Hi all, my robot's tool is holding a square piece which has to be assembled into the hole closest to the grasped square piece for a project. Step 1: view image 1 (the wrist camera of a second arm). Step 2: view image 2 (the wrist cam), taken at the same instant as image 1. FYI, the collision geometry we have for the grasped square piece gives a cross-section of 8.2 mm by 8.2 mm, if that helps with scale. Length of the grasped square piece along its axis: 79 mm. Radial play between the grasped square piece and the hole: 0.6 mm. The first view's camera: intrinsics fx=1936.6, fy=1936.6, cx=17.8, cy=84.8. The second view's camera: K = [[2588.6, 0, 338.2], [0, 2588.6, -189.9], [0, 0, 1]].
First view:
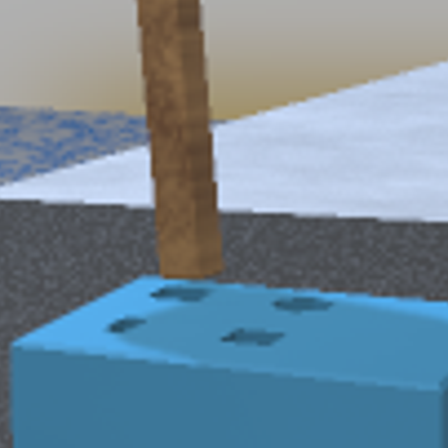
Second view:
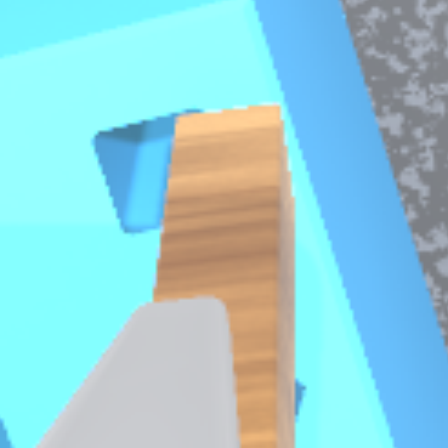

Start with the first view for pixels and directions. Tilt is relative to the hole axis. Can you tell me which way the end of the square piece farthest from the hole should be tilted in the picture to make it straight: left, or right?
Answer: Right

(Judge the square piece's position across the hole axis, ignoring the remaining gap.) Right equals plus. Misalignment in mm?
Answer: 1.9 mm

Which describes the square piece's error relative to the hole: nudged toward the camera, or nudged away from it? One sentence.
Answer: It's nudged away from the camera.

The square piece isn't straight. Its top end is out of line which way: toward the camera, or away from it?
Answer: away

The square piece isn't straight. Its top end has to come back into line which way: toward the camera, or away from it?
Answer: toward

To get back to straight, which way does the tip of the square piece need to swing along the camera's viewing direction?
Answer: Away from the camera
